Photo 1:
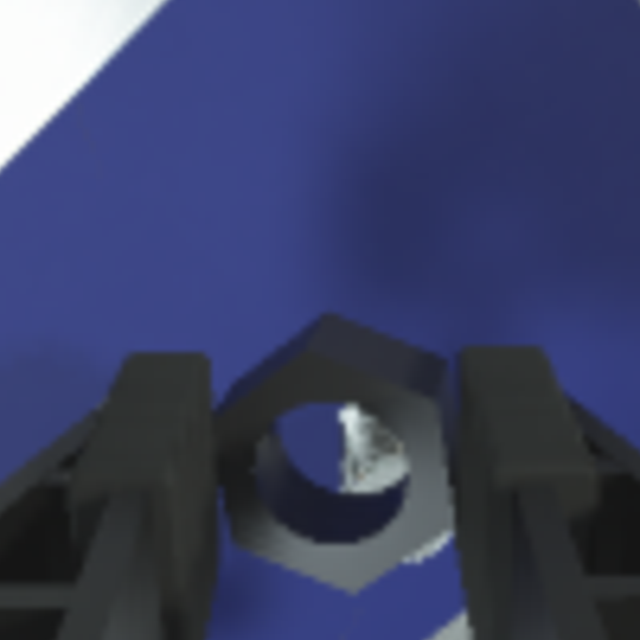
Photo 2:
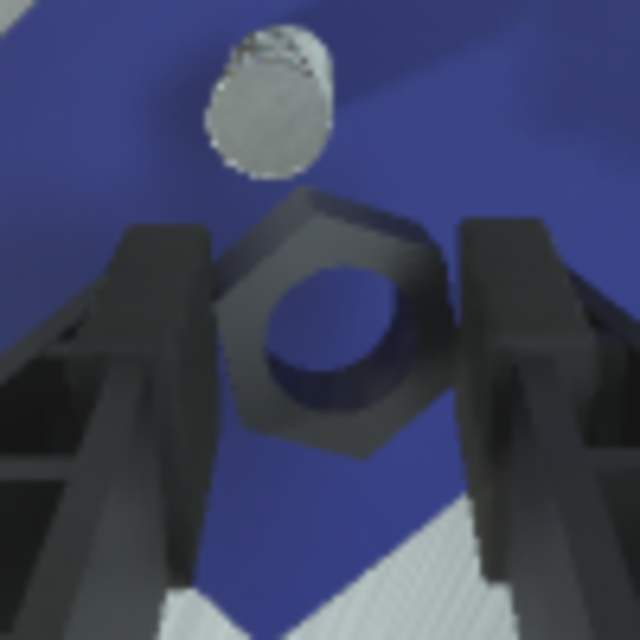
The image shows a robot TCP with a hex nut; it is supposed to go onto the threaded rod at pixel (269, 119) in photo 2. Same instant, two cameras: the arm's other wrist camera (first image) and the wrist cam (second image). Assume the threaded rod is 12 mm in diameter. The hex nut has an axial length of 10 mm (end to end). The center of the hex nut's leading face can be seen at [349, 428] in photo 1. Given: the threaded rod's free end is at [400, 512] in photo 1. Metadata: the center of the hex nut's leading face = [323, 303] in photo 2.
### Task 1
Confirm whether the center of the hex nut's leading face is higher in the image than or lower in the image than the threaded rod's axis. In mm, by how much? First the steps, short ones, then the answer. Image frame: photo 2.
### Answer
Leading end at [323, 303], threaded rod at [269, 119]
Gap along the axis ≈ 12.1 mm
Pushed straight on, it lands at [325, 263]
Its miss has a component of 143.6 px toward the bottom of the picture
Scale that way ≈ 10.18 px/mm
Offset = 143.6 / 10.18 = 14.1 mm
So: 14.1 mm lower

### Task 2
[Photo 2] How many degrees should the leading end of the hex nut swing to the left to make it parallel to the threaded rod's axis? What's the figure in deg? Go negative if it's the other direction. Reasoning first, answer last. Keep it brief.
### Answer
Leading end at [323, 303]
10 mm back along its center line: [341, 340]
If it were straight, that would be at [321, 341]
The difference has a component of 19.7 px to the right
At about 12.19 px/mm, that's 19.7 / 12.19 = 1.6 mm
Its tail end leans asin(1.6 / 10) = 9° that way, so its leading end points to the left
So: -9

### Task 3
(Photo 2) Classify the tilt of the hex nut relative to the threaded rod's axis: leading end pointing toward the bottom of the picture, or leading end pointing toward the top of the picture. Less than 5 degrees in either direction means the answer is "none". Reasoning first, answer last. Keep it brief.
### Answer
Leading end at [323, 303]
10 mm back along its center line: [341, 340]
If it were straight, that would be at [321, 341]
The difference has a component of 0.7 px toward the top of the picture
At about 11.45 px/mm, that's 0.7 / 11.45 = 0.1 mm
Its tail end leans asin(0.1 / 10) = 1° that way, so its leading end points toward the bottom of the picture
So: none

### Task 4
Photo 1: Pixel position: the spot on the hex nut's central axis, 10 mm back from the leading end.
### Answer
[331, 474]

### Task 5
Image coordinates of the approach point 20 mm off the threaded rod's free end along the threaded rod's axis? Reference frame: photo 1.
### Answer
[409, 611]

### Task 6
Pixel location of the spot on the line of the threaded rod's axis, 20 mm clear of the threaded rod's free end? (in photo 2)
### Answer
[256, 168]

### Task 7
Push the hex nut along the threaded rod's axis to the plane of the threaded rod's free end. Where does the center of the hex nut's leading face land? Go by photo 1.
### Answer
[349, 380]

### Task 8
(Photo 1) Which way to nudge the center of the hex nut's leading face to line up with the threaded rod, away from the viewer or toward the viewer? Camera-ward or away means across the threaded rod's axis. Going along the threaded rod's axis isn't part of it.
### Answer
away

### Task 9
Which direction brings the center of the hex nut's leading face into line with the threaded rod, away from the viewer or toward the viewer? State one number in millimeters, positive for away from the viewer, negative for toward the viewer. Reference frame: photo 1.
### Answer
14.4
